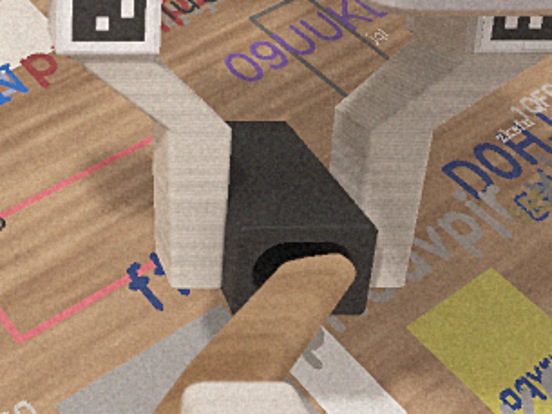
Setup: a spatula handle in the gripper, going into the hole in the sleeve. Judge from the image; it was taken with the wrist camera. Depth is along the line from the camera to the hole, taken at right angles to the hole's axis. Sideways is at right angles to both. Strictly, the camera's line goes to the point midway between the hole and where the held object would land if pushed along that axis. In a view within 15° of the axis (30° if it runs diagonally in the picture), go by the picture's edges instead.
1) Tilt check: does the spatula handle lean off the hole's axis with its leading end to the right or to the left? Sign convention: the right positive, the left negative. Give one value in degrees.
23.1
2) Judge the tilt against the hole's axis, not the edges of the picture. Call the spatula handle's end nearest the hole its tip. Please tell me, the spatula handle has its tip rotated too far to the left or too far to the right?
Too far to the right.
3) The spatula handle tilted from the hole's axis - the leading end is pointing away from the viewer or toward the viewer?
Away
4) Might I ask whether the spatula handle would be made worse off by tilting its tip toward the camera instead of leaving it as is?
No
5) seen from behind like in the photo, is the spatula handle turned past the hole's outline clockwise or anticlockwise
anticlockwise
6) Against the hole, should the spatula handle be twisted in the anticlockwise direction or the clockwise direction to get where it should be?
clockwise
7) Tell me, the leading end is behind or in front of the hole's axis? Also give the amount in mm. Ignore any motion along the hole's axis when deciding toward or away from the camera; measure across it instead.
In front, 19.5 mm
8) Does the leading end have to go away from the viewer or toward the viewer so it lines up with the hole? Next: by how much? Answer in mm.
Away, 19.5 mm
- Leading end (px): (323, 264)
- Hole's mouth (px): (304, 272)
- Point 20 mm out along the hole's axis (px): (345, 339)
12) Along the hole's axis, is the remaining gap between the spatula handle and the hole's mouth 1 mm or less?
No
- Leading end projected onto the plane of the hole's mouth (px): (265, 178)
